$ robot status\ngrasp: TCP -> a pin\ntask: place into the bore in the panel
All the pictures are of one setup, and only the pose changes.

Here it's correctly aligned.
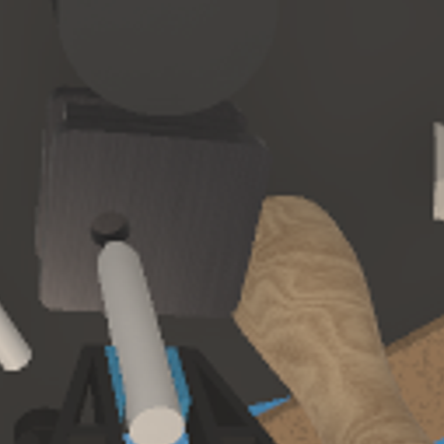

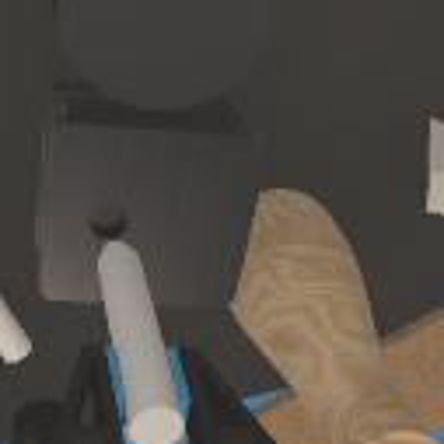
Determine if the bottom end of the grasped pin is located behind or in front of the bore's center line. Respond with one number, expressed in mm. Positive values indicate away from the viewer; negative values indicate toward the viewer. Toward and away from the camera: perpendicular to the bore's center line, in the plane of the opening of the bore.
0

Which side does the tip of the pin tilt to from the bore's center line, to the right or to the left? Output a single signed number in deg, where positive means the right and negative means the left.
0

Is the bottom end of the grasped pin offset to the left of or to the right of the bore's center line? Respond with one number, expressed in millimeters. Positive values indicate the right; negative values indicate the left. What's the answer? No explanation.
0
